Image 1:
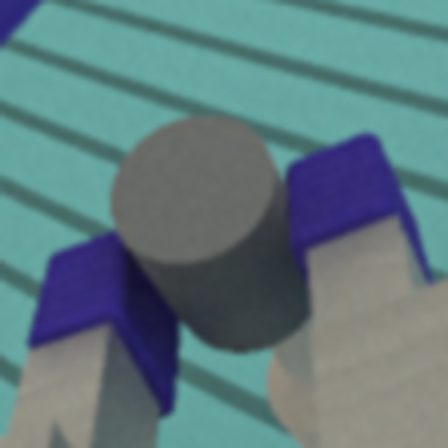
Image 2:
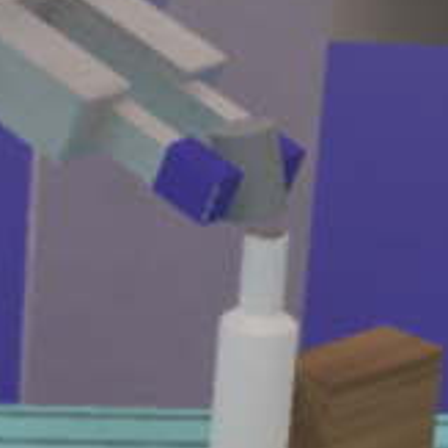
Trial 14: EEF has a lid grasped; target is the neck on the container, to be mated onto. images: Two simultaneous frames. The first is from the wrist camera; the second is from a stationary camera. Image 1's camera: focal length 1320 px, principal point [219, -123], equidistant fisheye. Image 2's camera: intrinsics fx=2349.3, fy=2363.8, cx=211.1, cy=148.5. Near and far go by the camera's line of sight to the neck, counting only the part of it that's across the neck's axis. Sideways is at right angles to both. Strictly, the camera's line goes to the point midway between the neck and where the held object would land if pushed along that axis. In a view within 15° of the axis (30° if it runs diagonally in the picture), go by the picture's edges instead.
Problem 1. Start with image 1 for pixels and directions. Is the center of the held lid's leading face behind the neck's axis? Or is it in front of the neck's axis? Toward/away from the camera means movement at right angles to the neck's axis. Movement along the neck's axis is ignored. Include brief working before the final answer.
Image 1: leading end at [249, 286], neck at [267, 266]
Image 2: leading end at [254, 213], neck at [266, 233]
Let g be the gap along the axis, d the offset away from image 1's camera, and s the offset to the right in image 1
s ≈ -2.8 mm
In image 1 it looks -0.8 mm out along the axis: 0.68 g + 0.73 d + 0.01 s = -0.8
In image 2 it looks 4.4 mm out along the axis: 0.95 g - 0.08 d - 0.29 s = 4.4
Solving: g = 3.4 mm, d = -4.2 mm
Answer: in front
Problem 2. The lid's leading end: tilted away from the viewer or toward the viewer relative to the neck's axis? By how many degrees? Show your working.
Leading end at [249, 286]
20 mm back along its center line: [194, 193]
If it were straight, that would be at [170, 171]
The difference has a component of 28.6 px toward the viewer
At about 6.98 px/mm, that's 28.6 / 6.98 = 4.1 mm
Its upper end leans asin(4.1 / 20) = 12° that way, so its leading end points away from the viewer
Answer: away, 12°
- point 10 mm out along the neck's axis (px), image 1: [231, 213]
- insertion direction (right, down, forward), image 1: [0.40, 0.75, 0.52]
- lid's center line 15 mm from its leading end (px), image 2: [246, 152]
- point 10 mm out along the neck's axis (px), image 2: [270, 192]
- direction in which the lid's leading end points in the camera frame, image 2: [0.13, 0.96, 0.24]
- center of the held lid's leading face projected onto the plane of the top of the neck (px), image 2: [253, 227]
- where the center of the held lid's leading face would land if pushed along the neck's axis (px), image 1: [262, 303]
